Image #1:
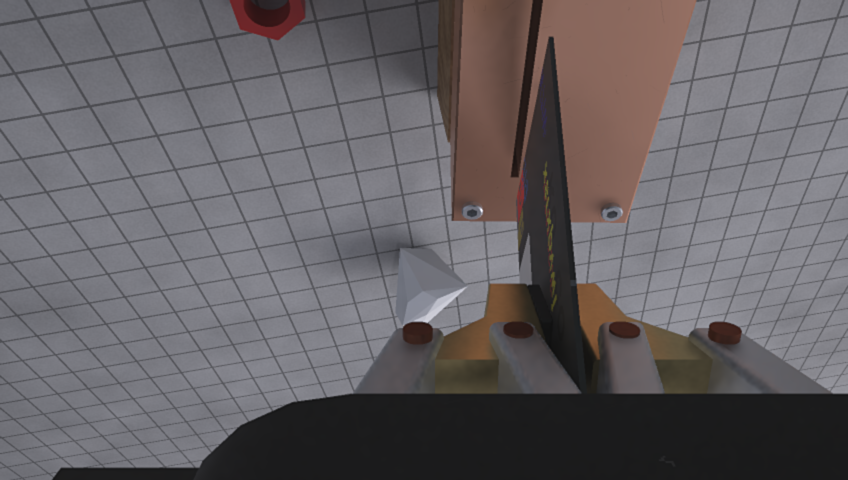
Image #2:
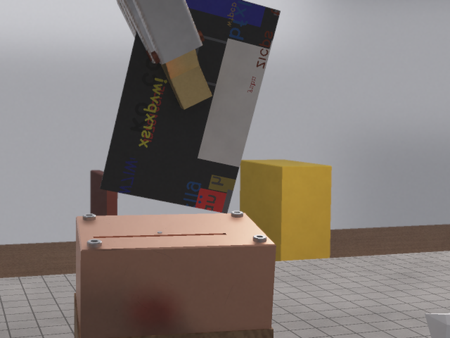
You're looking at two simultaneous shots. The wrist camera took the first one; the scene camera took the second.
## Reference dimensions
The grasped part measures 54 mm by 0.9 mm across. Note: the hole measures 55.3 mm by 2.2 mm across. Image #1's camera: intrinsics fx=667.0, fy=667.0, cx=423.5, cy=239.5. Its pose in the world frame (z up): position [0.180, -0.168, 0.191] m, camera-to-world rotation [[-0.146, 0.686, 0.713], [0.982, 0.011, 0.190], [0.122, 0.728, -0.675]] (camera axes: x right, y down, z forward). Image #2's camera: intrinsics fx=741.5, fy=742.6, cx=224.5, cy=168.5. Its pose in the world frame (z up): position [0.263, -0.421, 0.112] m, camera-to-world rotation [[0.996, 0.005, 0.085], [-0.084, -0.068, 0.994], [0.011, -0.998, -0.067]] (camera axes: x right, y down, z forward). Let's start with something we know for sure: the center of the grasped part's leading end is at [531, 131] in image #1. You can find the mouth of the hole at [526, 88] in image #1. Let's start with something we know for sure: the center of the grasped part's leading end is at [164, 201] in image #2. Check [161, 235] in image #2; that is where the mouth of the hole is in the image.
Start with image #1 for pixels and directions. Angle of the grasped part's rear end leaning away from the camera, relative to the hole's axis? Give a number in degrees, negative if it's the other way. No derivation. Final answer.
12

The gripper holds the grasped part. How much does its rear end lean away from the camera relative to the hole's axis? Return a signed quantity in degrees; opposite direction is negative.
12

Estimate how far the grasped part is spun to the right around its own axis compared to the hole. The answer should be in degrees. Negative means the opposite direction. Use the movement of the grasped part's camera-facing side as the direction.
0

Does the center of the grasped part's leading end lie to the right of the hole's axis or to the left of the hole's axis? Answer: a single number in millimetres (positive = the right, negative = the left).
0

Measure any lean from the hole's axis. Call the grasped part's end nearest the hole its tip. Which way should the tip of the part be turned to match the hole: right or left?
Left

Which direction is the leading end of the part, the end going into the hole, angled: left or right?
right

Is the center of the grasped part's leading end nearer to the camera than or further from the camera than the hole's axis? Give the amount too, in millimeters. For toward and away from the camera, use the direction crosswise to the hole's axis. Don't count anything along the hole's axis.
1 mm further

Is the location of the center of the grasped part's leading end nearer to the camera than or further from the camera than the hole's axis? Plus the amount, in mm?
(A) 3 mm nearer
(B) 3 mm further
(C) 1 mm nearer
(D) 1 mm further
D

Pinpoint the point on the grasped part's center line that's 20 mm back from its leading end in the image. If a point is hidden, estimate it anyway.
[536, 207]

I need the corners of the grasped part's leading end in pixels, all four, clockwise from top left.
[547, 41], [552, 41], [520, 197], [516, 197]

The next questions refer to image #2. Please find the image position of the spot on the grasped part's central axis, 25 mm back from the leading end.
[179, 142]

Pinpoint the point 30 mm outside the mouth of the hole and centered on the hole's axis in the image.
[163, 164]

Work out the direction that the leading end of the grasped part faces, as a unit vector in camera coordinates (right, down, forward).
[-0.25, 0.95, 0.16]

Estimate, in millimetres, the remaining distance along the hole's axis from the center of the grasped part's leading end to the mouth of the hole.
14 mm

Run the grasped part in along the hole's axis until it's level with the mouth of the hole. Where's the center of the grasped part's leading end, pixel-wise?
[163, 235]

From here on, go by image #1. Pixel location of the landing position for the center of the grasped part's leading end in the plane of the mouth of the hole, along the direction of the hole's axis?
[526, 92]
